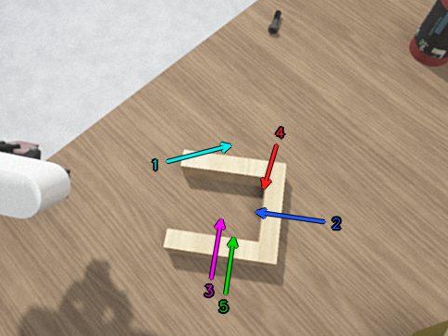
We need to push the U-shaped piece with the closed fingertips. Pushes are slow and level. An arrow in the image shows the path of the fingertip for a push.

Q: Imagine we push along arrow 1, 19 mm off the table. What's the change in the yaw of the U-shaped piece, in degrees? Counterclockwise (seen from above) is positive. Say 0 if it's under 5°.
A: -34
